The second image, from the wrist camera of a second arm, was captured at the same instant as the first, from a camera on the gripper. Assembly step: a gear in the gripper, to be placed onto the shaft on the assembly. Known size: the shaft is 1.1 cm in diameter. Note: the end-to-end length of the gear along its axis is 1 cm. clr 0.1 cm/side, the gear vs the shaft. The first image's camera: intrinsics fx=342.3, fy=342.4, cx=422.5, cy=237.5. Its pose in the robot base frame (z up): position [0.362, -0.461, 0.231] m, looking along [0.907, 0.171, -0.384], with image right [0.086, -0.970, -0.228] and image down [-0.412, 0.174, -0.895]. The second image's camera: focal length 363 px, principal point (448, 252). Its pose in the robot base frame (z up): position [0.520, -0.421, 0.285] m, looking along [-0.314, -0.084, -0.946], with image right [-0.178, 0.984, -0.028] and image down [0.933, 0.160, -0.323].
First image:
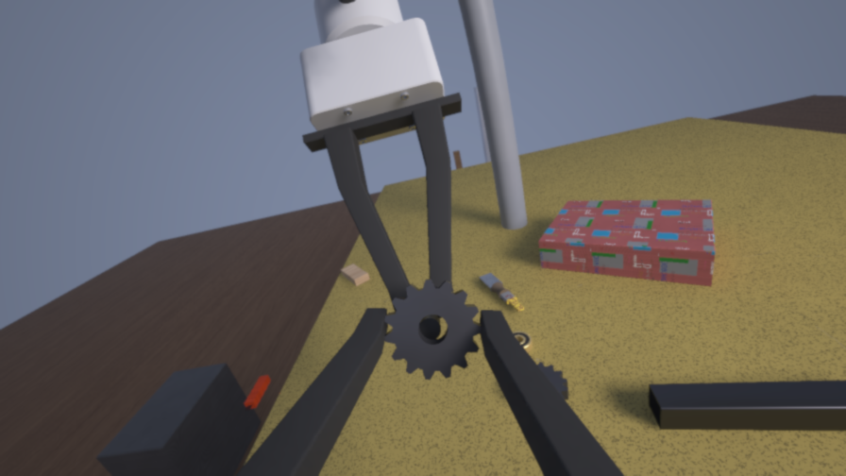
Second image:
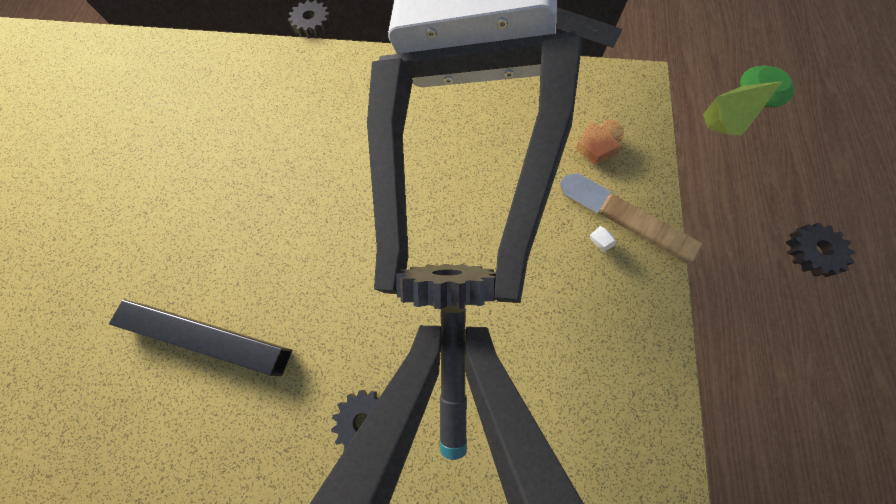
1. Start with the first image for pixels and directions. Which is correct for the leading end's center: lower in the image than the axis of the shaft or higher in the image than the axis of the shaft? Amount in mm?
3.4 mm higher

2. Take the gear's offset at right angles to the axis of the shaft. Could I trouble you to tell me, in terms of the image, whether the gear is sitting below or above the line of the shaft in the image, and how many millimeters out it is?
Above, 3.4 mm

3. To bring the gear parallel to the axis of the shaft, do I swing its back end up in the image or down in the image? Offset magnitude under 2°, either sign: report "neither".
neither

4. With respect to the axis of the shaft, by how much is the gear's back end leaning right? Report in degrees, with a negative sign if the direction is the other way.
0
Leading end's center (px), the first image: (433, 325)
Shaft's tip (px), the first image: (429, 329)
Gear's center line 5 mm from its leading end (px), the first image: (432, 327)
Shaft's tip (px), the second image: (453, 309)
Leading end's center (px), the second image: (447, 294)
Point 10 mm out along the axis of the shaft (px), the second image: (453, 286)
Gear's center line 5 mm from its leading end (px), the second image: (447, 283)
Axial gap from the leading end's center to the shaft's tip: 7.3 mm
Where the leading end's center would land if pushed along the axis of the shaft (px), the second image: (447, 311)
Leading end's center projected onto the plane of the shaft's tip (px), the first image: (433, 322)

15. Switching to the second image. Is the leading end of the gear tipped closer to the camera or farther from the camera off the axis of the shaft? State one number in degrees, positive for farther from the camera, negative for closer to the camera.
0
